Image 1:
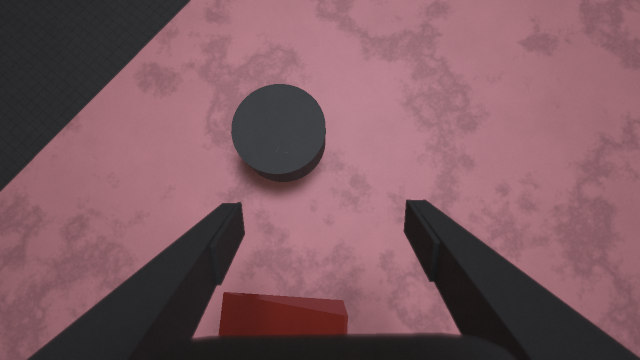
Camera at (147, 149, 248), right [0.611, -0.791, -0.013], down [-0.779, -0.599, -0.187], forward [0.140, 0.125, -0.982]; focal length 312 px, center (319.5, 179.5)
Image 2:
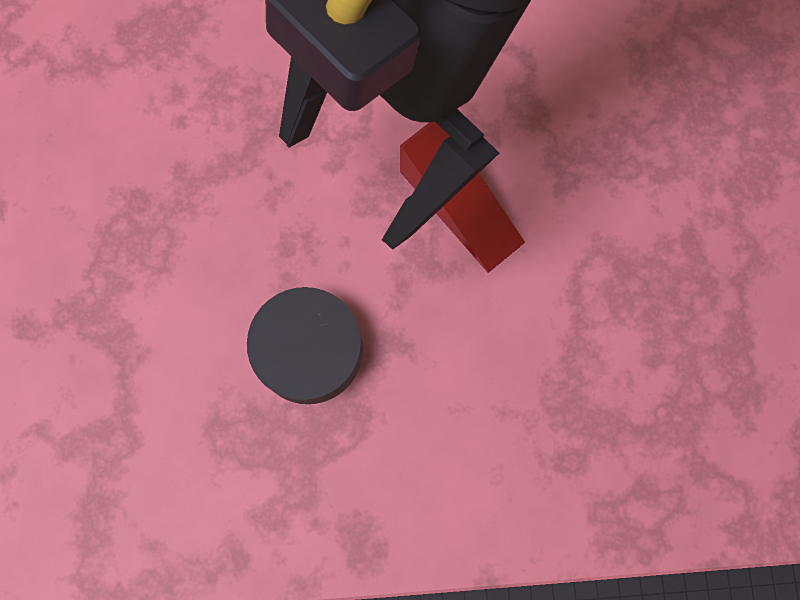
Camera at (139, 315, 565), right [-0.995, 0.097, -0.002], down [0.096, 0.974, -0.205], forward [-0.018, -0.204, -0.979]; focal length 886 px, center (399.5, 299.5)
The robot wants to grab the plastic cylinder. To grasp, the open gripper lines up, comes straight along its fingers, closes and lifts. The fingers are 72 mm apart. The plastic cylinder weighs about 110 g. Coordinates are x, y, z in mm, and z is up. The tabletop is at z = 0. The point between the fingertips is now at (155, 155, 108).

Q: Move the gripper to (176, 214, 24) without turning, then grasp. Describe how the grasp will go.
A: It's held firmly, and lifts cleanly.

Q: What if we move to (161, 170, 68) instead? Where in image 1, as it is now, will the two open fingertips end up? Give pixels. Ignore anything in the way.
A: (247, 197) and (370, 195)

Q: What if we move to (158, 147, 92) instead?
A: (266, 224) and (411, 222)
